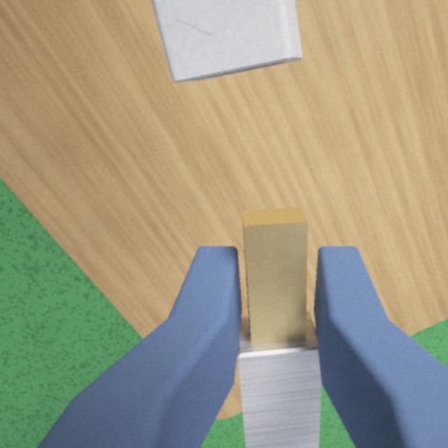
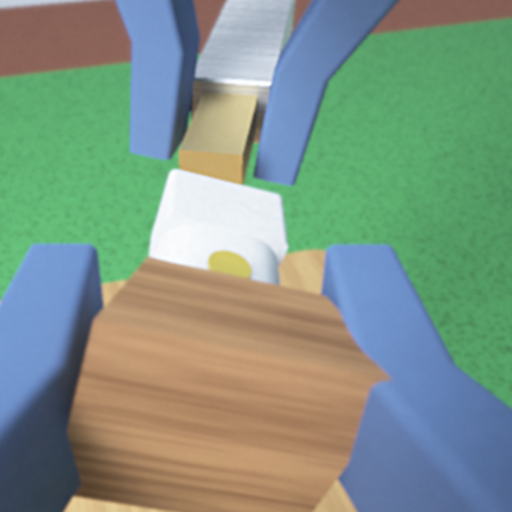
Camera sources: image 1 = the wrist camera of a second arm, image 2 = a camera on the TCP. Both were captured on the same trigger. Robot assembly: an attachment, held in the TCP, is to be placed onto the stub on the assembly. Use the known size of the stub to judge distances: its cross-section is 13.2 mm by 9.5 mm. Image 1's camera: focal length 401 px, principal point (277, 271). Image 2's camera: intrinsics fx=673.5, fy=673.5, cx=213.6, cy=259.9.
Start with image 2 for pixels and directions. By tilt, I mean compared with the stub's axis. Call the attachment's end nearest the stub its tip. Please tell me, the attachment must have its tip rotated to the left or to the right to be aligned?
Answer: To the right.
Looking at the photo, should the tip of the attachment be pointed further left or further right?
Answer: It should be pointed further right.
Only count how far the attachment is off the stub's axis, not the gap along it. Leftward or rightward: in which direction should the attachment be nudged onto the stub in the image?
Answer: Leftward
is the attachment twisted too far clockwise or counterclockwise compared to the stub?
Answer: clockwise
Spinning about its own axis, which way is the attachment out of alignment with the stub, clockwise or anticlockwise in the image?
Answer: It's out clockwise.
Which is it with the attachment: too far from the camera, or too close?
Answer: Too close to the camera, 9 mm.
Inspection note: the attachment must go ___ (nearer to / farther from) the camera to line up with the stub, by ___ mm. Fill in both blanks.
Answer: Farther from, 9 mm
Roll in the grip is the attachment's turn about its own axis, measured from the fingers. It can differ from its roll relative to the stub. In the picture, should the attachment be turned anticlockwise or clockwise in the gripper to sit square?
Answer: anticlockwise
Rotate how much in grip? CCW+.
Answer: +16°
